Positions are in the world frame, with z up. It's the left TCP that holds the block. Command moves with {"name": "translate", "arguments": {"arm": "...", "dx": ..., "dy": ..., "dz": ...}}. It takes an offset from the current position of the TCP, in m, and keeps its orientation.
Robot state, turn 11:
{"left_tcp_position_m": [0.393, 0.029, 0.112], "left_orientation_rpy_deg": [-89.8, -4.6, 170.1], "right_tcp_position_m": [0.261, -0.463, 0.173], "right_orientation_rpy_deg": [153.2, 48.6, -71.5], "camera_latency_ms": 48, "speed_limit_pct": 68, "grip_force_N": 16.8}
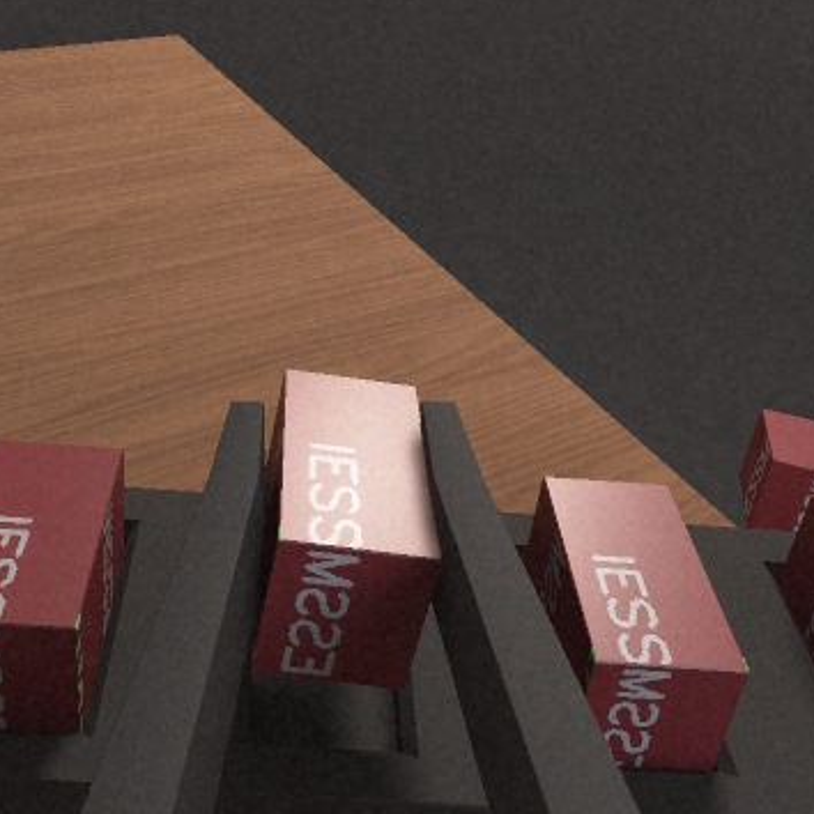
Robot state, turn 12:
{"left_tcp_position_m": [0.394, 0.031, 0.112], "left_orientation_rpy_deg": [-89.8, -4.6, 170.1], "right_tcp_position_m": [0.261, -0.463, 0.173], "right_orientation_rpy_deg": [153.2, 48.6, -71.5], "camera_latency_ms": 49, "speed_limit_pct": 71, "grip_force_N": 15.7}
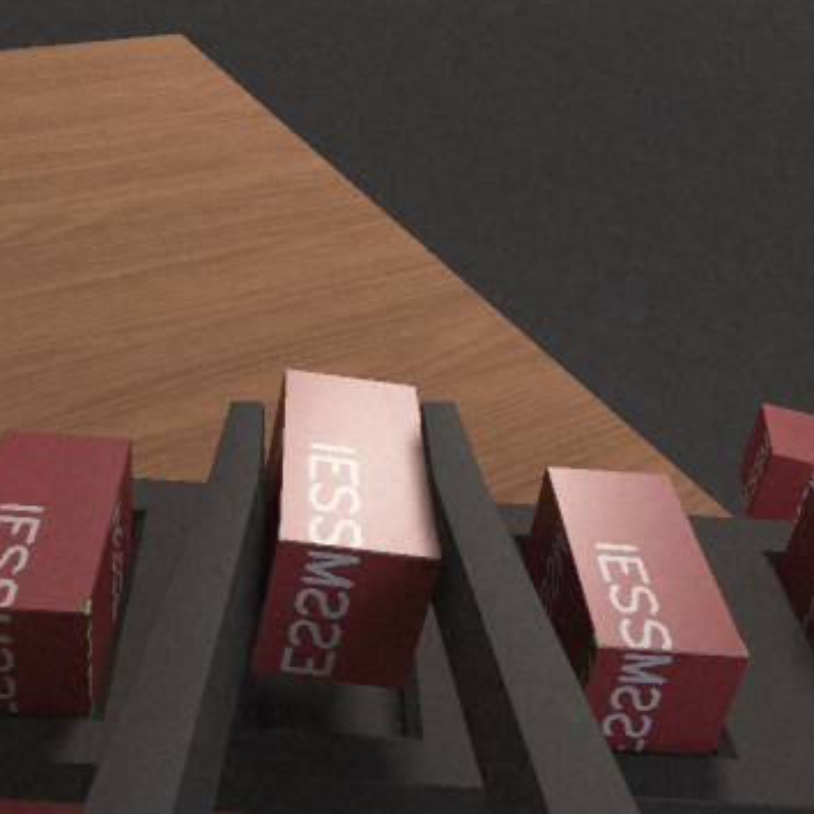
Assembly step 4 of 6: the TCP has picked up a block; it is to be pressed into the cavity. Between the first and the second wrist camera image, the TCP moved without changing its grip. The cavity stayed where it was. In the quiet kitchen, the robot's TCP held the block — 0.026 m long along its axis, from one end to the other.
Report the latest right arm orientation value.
[153.2, 48.6, -71.5]
